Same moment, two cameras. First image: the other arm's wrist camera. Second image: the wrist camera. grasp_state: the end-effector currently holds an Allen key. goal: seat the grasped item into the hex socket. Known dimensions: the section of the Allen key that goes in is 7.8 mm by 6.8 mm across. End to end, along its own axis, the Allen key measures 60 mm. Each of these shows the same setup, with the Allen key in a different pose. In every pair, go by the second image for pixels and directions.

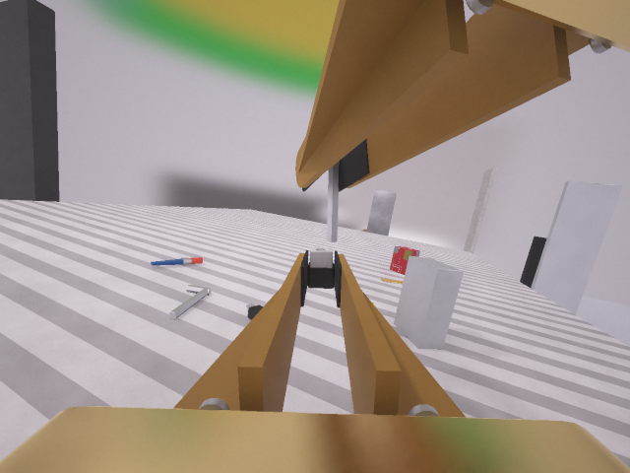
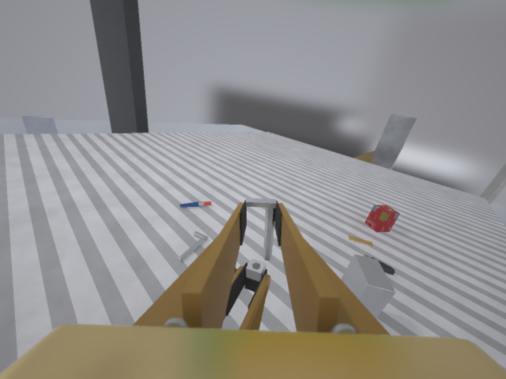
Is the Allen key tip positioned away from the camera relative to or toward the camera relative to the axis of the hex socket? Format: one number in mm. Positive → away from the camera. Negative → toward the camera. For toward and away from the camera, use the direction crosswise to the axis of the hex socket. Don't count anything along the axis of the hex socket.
5.8
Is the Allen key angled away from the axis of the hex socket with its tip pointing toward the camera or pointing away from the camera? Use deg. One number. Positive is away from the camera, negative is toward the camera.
0
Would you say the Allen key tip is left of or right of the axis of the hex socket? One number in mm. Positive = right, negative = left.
9.5
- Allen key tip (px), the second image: (267, 258)
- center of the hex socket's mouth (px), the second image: (256, 265)

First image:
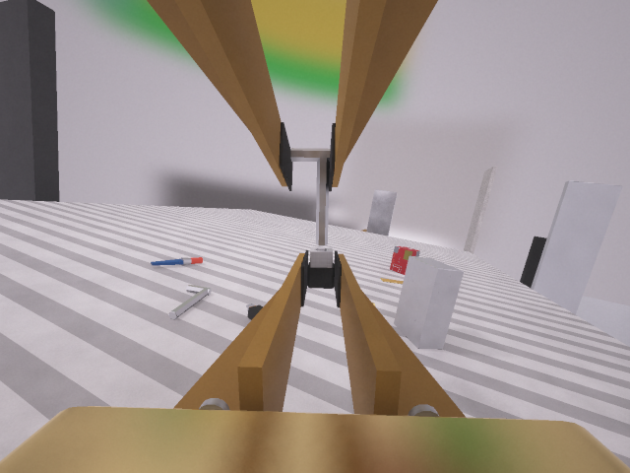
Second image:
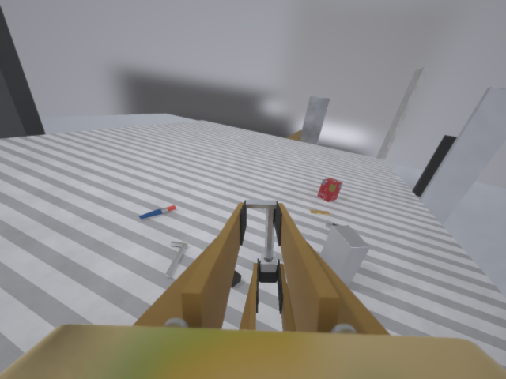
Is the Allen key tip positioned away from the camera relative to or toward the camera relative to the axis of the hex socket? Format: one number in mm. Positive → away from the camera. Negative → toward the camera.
0.0
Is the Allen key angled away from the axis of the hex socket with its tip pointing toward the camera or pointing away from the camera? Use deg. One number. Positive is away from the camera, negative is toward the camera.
0
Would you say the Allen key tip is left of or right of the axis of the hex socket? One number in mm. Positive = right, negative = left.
0.0
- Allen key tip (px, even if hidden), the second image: (268, 256)
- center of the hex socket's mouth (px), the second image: (268, 258)

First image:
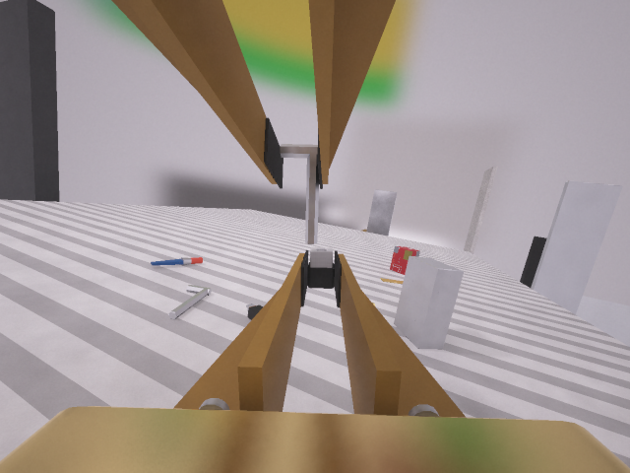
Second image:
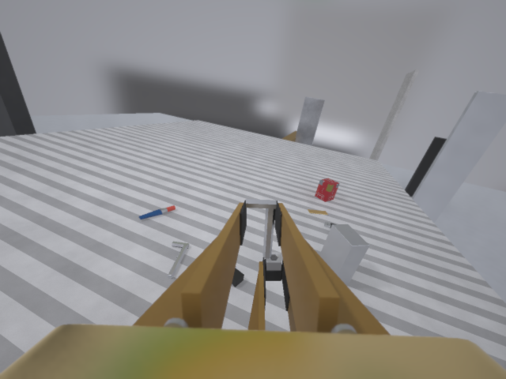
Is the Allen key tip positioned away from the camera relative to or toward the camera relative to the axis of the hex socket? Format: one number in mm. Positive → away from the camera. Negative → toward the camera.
-4.1
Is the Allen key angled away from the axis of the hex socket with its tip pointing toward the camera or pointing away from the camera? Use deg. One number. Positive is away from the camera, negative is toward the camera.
0
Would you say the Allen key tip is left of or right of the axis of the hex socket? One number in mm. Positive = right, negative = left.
-6.3
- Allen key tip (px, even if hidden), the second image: (267, 256)
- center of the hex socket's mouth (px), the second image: (273, 257)

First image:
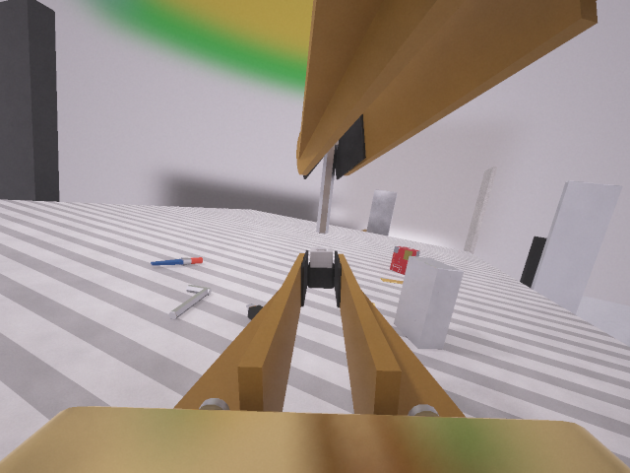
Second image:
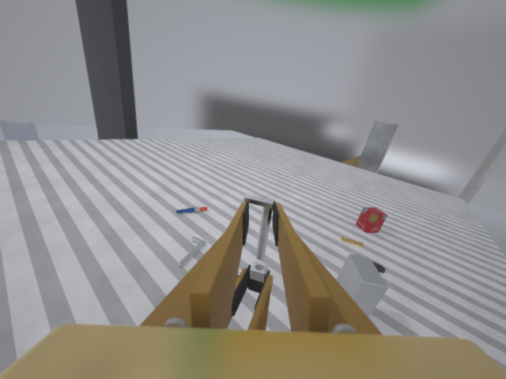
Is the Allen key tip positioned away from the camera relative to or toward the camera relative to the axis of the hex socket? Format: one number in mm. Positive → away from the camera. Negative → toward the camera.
0.1
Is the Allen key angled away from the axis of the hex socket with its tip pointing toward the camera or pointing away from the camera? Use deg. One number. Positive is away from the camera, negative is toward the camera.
2
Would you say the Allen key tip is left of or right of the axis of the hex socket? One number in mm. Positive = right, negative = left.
0.1
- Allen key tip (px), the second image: (259, 257)
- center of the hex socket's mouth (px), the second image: (259, 266)

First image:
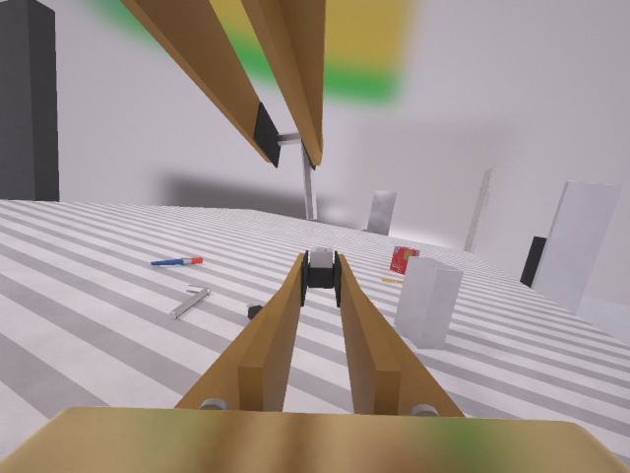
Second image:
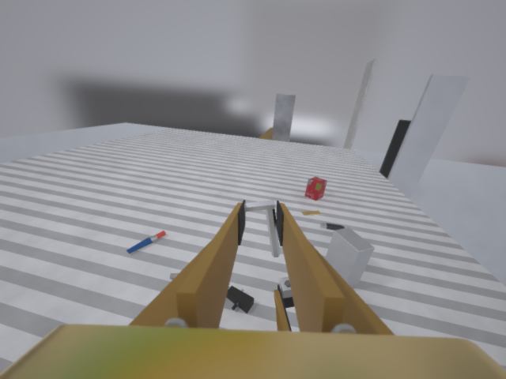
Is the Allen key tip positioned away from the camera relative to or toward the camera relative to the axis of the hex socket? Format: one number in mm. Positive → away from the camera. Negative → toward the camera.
15.4
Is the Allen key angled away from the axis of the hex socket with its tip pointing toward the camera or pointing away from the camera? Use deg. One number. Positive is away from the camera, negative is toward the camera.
1
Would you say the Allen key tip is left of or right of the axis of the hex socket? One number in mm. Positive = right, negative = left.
-11.7
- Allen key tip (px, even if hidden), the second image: (276, 254)
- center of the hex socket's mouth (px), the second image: (288, 283)
